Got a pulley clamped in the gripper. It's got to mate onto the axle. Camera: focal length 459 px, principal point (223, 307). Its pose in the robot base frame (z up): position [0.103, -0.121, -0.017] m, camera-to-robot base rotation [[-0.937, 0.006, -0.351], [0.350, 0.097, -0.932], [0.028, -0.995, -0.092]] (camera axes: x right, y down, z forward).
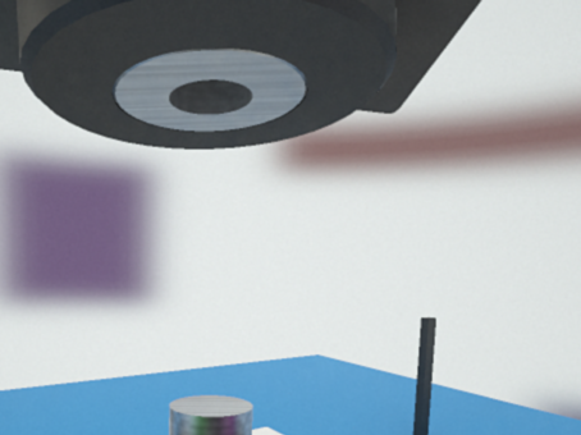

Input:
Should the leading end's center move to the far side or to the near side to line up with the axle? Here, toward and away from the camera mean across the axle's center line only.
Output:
Near side

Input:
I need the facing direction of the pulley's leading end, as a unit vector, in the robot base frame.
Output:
[-0.04, 0.07, -1.00]

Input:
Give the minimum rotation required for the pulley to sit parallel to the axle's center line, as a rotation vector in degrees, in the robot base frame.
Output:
[-1, -3, 0]
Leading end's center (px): (210, 98)
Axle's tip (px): (211, 405)
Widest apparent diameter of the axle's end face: 83 px
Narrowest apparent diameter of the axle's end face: 21 px
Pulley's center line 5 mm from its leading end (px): (208, 47)
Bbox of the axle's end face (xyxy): [169, 395, 252, 416]
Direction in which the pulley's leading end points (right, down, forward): [0.04, 1.00, 0.04]
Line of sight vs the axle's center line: 75.7°
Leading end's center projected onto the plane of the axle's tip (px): (205, 399)
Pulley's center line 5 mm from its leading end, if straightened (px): (211, 47)
